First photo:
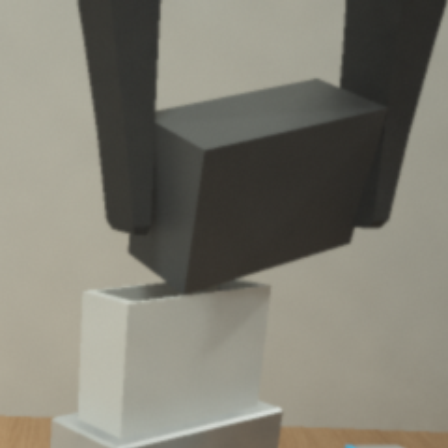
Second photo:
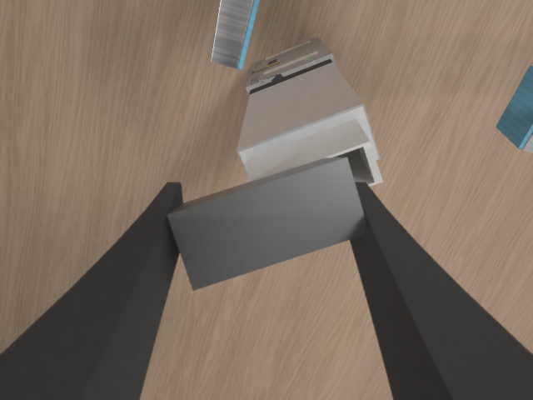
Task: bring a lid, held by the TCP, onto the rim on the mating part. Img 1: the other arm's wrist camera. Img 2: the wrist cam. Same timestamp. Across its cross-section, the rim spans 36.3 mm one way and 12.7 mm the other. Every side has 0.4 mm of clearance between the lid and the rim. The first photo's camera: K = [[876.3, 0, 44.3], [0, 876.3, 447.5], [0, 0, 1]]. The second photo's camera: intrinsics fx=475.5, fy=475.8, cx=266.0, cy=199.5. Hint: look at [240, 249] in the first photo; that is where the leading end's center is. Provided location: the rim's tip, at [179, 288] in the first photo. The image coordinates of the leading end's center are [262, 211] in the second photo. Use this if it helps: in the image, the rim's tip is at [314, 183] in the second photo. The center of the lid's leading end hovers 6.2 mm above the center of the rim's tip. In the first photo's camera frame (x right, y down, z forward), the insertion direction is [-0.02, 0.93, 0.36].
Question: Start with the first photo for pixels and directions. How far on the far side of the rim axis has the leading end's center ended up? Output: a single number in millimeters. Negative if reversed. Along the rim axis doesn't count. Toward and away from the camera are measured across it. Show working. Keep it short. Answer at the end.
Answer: The first photo: leading end at [240, 249], rim at [179, 288]
The second photo: leading end at [262, 211], rim at [314, 183]
Let g be the gap along the axis, d the offset away from the first photo's camera, and s the offset to the right in the first photo
s ≈ 10.7 mm
In the first photo it looks 8.0 mm out along the axis: 0.98 g + 0.18 d - 0.01 s = 8.0
In the second photo it looks 4.6 mm out along the axis: 0.38 g + 0.73 d - 0.56 s = 4.6
Solving: g = 6.2 mm, d = 11.3 mm
Answer: +11.3
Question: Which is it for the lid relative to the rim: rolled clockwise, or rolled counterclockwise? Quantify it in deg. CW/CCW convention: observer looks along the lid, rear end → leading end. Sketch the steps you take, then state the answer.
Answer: Across its leading end, its midline runs from [154, 274] to [318, 226]
Matched to the rim, that would run from [159, 278] to [313, 223]
So it's rolled about 4° clockwise
Answer: Clockwise, 4 degrees
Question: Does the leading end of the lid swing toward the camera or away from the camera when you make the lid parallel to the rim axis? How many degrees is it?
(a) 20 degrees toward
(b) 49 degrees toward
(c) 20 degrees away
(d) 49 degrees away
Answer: a
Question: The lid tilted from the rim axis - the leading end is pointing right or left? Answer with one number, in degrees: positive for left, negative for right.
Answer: +4
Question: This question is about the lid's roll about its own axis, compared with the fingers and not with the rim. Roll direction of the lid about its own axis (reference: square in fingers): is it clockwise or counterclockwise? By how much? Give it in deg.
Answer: Counterclockwise, 18 degrees
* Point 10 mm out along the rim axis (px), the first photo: [184, 234]
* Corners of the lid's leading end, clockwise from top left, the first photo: [127, 254], [288, 209], [350, 244], [183, 296]
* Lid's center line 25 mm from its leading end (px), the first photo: [264, 121]
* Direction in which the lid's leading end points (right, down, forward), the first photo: [-0.02, 0.76, 0.65]
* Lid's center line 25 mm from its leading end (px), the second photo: [269, 223]
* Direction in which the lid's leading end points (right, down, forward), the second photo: [-0.06, -0.08, 0.99]
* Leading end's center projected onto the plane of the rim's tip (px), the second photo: [263, 202]
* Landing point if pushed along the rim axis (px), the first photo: [237, 281]
